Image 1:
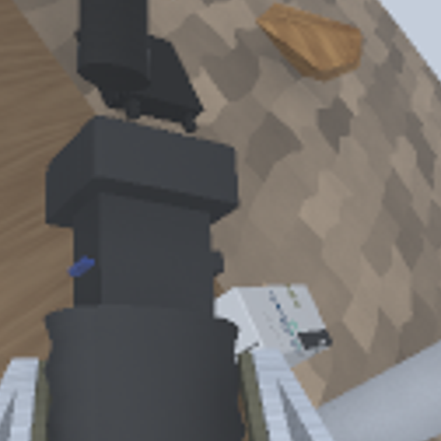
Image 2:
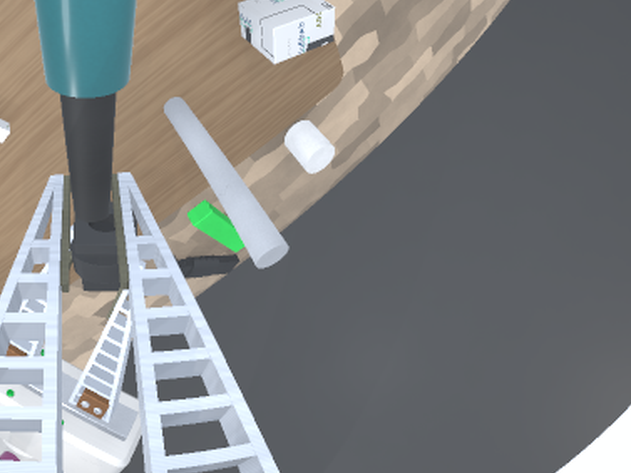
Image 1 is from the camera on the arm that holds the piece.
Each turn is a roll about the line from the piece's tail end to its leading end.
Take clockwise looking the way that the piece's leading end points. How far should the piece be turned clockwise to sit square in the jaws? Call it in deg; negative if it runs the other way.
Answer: -29
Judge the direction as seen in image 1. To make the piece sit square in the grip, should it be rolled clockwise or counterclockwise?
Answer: counterclockwise
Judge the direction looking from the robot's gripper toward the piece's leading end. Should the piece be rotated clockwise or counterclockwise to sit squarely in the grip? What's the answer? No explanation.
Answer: counterclockwise
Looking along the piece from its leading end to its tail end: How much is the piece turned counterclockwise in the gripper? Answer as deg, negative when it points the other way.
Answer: 29
